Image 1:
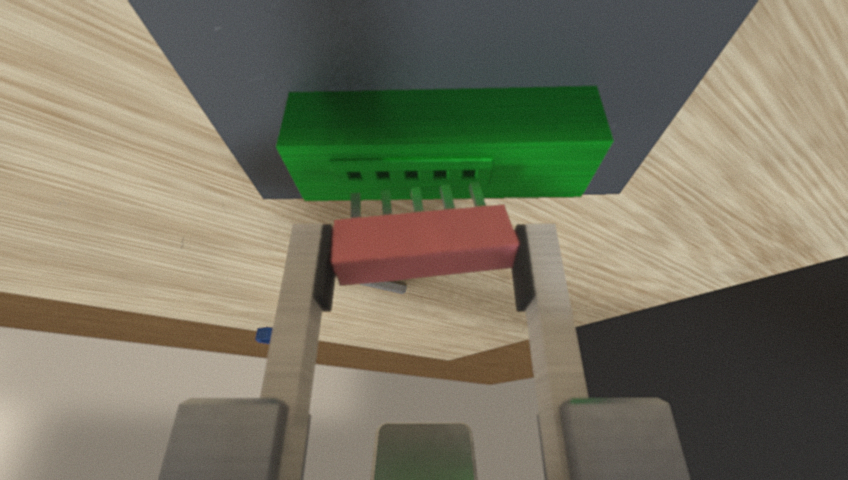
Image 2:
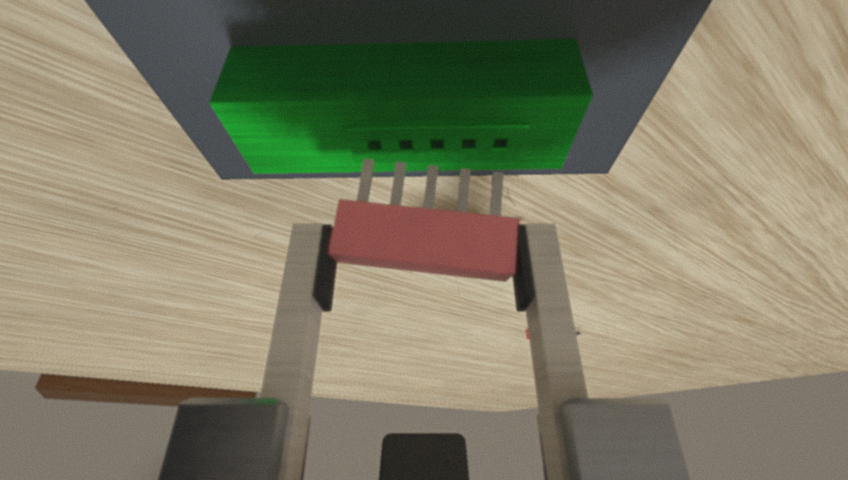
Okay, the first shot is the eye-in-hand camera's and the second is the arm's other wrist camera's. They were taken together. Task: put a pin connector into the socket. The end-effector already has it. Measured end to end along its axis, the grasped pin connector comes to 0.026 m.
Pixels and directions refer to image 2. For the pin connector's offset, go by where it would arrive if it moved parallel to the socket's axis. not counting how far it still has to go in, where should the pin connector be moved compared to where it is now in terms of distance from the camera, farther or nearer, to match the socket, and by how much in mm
nearer, 1.2 mm
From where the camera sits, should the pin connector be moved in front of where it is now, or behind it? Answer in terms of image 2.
in front
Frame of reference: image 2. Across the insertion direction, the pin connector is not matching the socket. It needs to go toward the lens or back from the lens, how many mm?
Toward the lens, 1.2 mm.
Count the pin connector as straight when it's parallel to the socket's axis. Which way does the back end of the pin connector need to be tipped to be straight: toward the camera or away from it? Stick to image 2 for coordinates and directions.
The back end needs to be tipped toward the camera.
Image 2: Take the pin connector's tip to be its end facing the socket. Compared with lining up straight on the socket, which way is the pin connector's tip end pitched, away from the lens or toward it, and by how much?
Toward the lens, 13°
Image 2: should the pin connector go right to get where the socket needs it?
yes
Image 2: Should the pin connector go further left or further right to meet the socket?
right
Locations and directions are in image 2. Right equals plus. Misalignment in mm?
-1.0 mm
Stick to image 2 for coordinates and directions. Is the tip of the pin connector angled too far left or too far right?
Too far right
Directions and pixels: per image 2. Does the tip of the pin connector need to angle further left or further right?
Further left
